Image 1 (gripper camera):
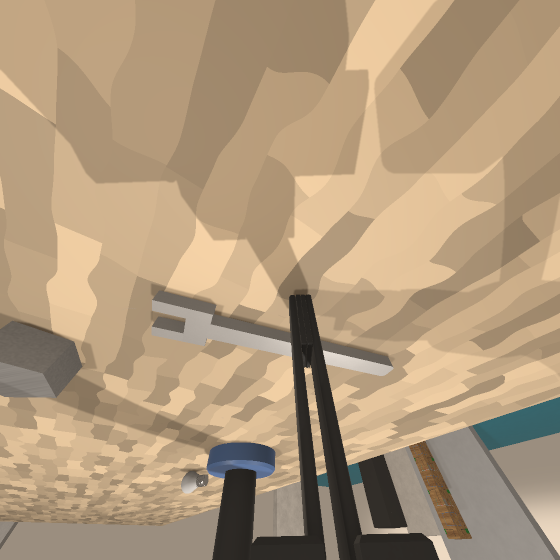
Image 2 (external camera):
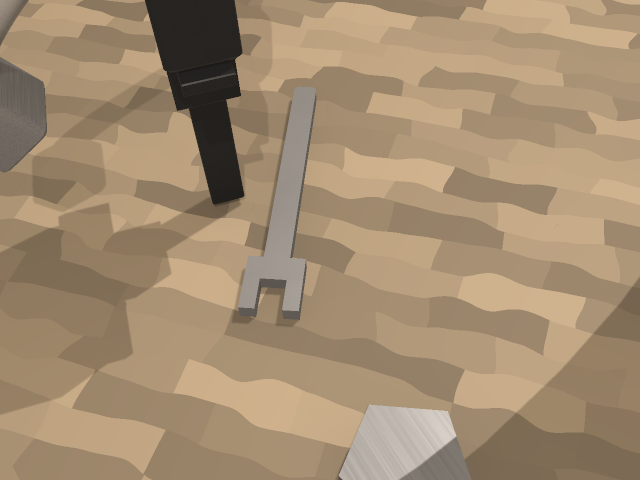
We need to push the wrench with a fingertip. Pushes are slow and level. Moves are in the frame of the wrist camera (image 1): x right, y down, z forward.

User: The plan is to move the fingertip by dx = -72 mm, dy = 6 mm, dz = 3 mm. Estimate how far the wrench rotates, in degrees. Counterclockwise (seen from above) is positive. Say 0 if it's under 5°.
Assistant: 13

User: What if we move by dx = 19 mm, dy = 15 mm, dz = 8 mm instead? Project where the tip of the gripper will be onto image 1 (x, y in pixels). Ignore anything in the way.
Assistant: (330, 330)

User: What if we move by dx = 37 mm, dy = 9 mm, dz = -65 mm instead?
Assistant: (497, 385)
